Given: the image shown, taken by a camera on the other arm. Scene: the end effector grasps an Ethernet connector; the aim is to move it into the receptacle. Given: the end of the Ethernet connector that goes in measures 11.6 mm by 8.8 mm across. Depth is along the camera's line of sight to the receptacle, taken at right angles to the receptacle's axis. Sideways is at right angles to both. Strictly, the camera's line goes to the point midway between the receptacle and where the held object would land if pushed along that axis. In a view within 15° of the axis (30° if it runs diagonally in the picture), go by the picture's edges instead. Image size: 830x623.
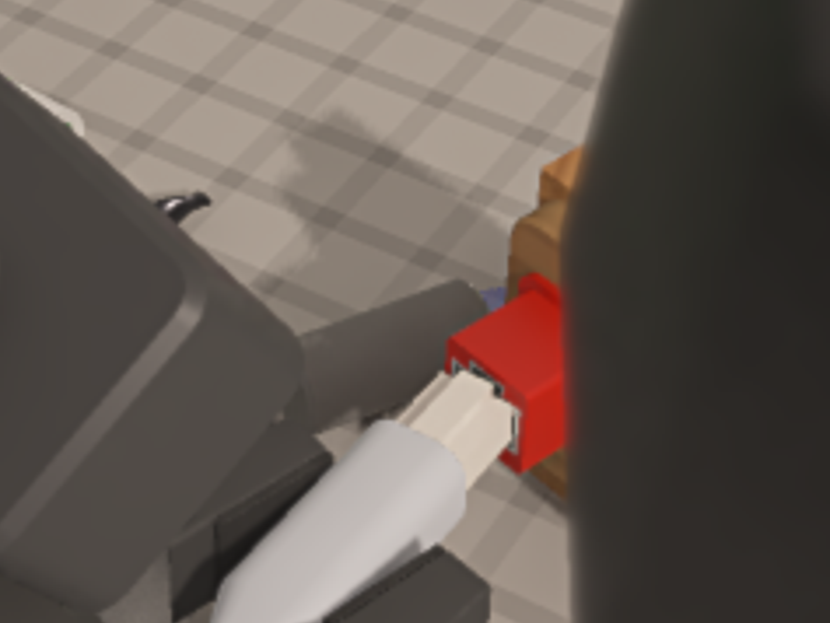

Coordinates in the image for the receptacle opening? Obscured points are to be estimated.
[484, 406]
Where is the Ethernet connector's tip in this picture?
[476, 405]
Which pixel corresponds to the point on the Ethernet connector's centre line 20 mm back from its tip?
[398, 491]
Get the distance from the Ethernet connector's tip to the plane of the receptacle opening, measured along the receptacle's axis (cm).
0.16
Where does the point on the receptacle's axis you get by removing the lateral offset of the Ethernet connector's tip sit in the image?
[475, 411]
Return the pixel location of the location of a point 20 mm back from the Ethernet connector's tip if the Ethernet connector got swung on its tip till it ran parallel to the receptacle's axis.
[370, 471]
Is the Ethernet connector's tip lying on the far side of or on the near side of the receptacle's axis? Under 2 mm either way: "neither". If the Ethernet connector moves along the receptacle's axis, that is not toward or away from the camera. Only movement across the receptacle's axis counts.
neither
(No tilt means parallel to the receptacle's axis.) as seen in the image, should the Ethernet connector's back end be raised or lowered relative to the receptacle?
it should be raised.
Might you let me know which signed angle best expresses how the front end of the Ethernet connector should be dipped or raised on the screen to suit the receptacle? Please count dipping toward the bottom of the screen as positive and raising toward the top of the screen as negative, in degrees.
+12.0°
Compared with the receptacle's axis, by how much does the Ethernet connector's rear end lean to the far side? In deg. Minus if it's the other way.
-8.6
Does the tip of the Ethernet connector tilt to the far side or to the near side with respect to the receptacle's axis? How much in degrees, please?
8.6° to the far side
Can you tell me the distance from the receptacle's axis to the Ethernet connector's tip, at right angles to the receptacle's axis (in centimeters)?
0.13
